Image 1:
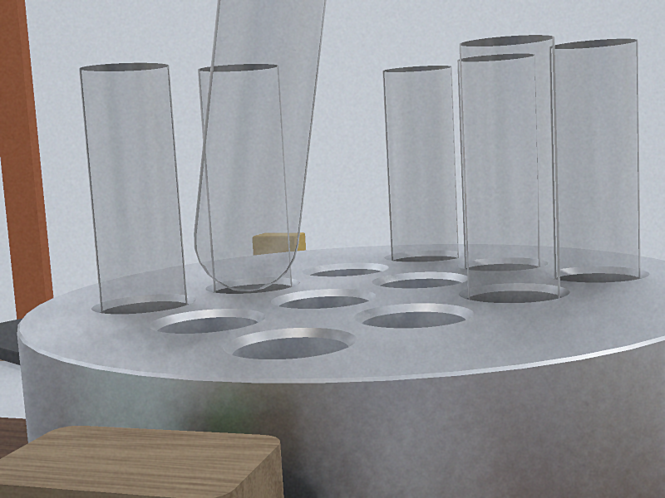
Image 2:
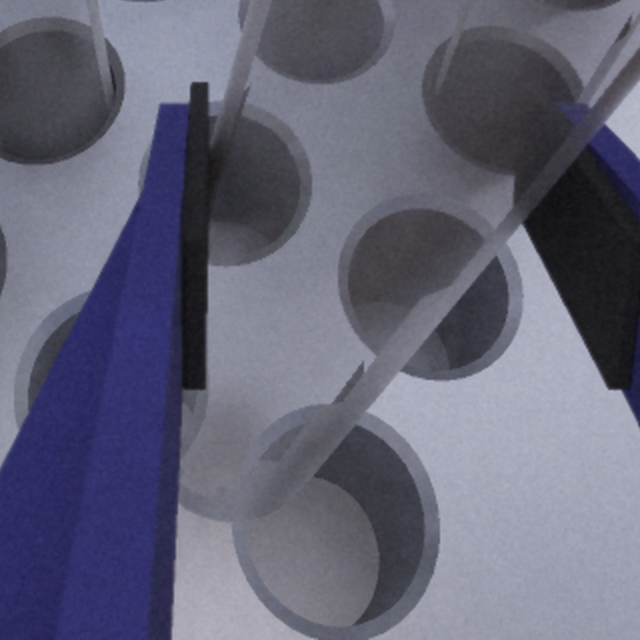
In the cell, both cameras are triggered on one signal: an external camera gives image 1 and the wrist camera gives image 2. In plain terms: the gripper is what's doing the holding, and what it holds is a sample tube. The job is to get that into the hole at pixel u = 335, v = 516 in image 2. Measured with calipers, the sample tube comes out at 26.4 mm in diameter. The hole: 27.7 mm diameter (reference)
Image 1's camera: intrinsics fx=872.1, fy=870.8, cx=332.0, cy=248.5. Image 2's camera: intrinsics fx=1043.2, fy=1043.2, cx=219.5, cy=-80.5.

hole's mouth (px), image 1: (290, 342)
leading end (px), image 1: (241, 289)
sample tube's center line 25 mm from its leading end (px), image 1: (251, 191)
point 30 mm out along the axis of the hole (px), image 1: (282, 216)
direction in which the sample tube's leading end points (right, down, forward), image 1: [-0.12, 0.99, 0.11]
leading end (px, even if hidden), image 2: (218, 440)
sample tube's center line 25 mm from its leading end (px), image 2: (246, 385)
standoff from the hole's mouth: 10.8 mm
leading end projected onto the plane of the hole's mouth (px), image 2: (218, 453)
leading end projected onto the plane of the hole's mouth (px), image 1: (243, 331)
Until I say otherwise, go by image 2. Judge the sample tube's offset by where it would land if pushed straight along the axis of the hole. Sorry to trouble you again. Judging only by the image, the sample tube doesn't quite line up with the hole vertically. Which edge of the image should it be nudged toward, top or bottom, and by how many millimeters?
Bottom, 8.6 mm
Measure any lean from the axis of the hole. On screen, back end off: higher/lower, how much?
Higher, 5°
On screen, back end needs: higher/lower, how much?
Lower, 5°
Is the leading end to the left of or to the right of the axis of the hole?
left
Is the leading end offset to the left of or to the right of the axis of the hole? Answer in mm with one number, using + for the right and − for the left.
-17.7
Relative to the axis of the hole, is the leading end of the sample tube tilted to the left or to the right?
left
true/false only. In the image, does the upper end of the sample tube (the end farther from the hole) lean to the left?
false
